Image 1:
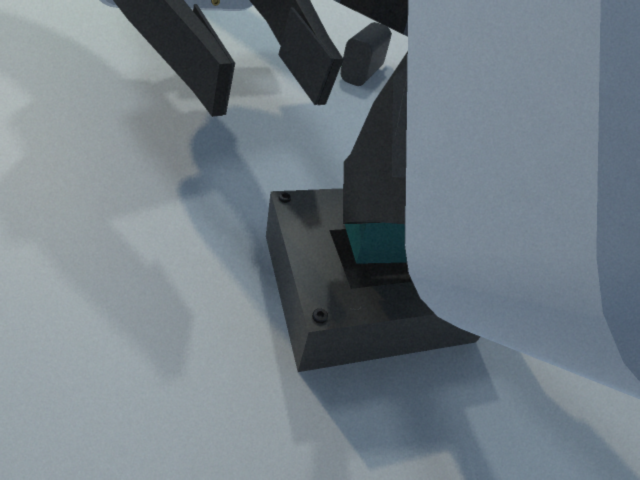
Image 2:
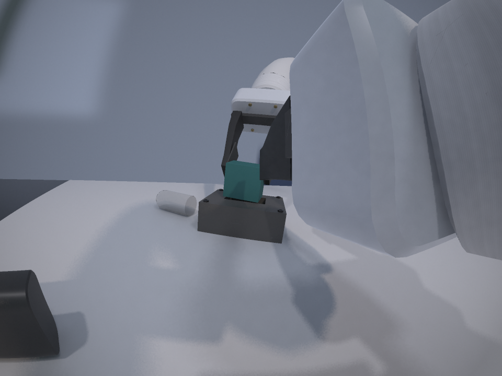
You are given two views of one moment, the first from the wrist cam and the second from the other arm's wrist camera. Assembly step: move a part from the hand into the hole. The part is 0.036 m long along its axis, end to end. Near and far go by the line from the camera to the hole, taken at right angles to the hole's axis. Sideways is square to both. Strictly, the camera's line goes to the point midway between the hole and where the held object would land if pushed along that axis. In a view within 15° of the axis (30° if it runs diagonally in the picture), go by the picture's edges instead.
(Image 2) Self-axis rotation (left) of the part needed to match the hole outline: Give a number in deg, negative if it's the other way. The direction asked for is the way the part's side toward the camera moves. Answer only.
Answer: -7

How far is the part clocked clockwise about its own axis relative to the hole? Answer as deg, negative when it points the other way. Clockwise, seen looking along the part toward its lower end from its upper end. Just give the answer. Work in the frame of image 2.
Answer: +7

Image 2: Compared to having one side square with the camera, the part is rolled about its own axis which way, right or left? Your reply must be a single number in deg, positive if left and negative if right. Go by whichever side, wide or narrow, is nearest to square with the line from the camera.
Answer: +13

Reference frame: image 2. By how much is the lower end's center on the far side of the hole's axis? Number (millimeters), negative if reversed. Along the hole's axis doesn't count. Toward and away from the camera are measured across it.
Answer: -4

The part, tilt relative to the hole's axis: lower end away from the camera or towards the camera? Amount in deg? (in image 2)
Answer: Away, 5°
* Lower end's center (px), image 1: [393, 241]
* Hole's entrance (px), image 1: [388, 253]
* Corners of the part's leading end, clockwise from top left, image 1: [343, 221], [424, 221], [445, 261], [356, 263]
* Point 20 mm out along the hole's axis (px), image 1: [402, 219]
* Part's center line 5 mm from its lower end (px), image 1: [395, 232]
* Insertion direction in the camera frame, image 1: [-0.16, 0.68, 0.71]
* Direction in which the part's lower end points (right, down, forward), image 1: [-0.12, 0.74, 0.66]
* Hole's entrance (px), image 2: [246, 198]
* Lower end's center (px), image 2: [243, 196]
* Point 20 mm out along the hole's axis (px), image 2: [248, 180]
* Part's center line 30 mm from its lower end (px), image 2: [246, 169]
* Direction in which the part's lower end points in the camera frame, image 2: [-0.12, 0.96, 0.25]
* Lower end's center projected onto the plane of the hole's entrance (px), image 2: [242, 198]
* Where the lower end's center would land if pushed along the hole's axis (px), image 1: [391, 245]

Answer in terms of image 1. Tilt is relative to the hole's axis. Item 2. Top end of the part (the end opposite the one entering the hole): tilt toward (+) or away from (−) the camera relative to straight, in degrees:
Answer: -3°
